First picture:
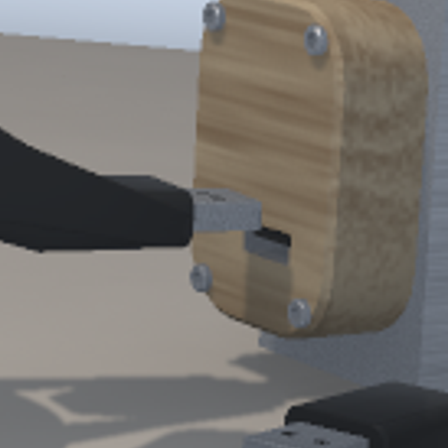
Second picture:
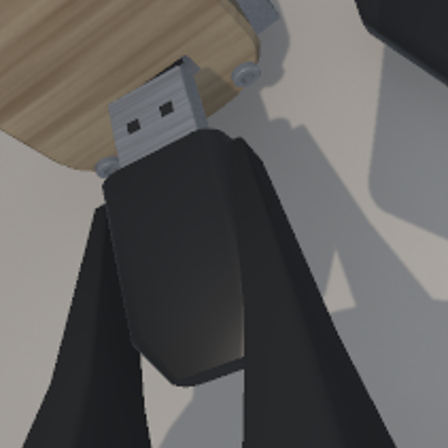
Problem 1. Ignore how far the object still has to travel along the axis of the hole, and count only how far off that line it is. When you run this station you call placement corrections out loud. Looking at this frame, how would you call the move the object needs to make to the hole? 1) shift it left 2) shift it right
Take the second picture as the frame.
2
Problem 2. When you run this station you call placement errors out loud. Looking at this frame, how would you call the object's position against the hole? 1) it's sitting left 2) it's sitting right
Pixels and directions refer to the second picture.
1
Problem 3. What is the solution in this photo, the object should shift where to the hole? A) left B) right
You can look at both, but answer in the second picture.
B
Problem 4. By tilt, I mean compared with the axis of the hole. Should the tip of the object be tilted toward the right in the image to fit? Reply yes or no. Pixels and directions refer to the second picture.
no
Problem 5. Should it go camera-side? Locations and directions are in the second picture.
No.
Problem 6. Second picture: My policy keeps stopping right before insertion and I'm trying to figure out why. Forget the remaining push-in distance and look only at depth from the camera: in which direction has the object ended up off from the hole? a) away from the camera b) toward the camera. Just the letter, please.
b
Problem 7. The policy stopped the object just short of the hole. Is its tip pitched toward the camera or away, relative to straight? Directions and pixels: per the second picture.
Its tip is pitched toward the camera.
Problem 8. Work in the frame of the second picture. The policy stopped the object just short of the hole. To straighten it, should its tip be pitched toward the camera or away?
Its tip should be pitched away from the camera.
